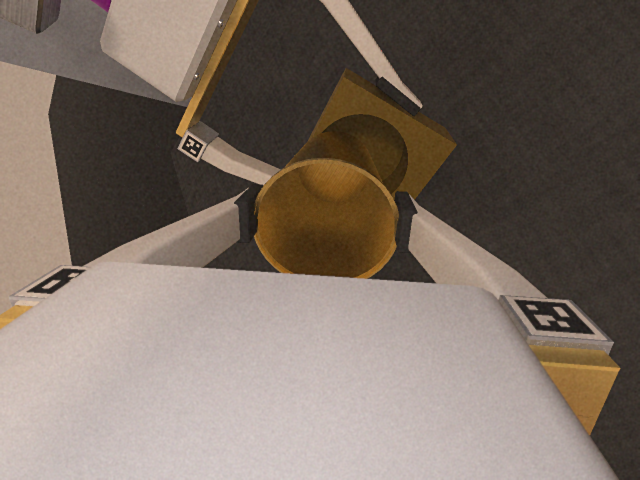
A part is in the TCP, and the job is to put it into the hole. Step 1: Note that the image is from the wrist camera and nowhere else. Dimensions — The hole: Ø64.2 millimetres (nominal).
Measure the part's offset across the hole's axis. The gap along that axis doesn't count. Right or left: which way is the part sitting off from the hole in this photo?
left

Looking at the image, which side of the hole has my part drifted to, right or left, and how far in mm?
Left, 16 mm

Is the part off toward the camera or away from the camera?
away from the camera

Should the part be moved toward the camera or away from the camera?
toward the camera
